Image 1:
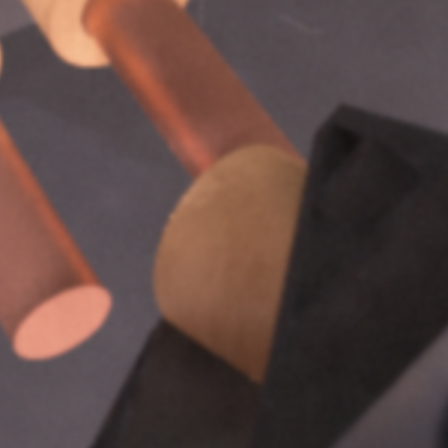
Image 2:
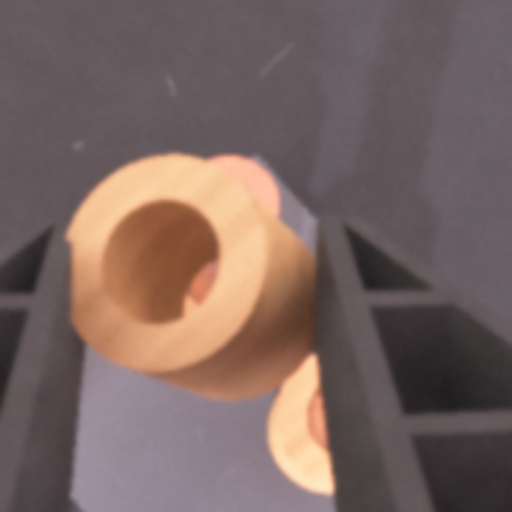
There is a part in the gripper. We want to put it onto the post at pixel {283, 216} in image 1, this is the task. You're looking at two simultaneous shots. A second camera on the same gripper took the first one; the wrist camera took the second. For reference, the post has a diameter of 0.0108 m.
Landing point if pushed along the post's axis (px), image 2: (234, 313)
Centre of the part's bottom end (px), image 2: (235, 307)
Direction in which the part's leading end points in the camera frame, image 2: [0.28, 0.31, 0.91]
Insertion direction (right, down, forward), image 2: [-0.07, 0.30, 0.95]
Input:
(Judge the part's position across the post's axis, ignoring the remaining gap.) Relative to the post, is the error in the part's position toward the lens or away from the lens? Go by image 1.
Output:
Toward the lens
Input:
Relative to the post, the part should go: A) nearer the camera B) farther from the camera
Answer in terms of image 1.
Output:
B
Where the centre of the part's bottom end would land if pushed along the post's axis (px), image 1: (207, 211)
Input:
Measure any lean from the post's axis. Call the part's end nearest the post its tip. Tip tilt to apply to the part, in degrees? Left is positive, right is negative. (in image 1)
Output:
-18.8°
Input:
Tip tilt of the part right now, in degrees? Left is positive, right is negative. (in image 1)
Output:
+18.8°
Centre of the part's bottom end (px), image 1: (226, 237)
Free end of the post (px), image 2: (229, 203)
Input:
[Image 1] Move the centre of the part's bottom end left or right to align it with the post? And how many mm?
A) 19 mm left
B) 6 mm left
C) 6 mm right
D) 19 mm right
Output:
C
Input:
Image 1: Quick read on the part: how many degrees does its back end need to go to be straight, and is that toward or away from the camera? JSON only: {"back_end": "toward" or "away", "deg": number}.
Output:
{"back_end": "away", "deg": 8.5}
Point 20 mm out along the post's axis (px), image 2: (235, 143)
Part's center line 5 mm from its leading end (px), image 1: (264, 260)
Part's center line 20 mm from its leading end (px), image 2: (161, 262)
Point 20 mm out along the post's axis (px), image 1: (394, 359)
